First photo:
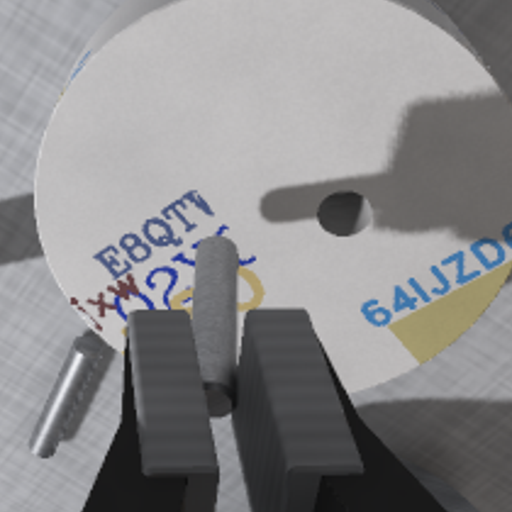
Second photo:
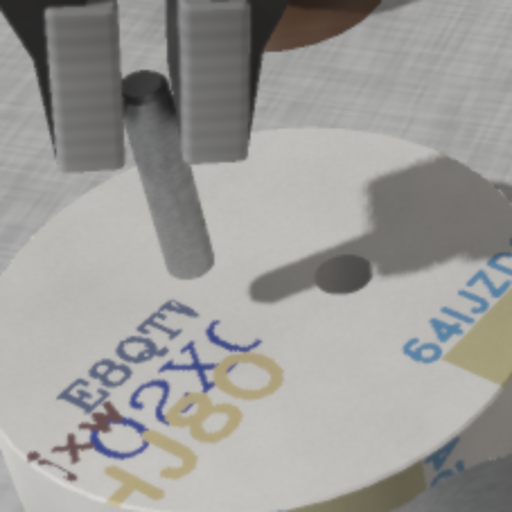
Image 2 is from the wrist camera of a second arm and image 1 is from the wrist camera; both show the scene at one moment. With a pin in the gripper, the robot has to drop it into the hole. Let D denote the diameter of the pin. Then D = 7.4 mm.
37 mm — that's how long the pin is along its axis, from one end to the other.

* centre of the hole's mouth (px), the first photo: [344, 214]
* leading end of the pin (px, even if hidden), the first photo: [217, 249]
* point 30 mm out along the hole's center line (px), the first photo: [367, 309]
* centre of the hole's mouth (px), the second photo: [343, 274]
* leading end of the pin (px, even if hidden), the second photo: [191, 265]
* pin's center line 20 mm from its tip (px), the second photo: [165, 172]
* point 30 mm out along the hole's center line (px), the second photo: [315, 127]
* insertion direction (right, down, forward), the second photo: [0.03, 0.74, 0.67]
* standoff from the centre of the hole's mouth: 11 mm
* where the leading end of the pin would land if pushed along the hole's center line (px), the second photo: [205, 317]
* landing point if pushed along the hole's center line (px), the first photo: [217, 219]
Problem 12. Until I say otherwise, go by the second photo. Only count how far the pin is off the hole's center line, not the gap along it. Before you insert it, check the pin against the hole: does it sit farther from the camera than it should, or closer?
Closer
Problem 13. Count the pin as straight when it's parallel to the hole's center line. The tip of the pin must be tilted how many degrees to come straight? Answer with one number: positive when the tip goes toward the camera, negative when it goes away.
+4.9°
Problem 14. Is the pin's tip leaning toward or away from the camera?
It's leaning away from the camera.
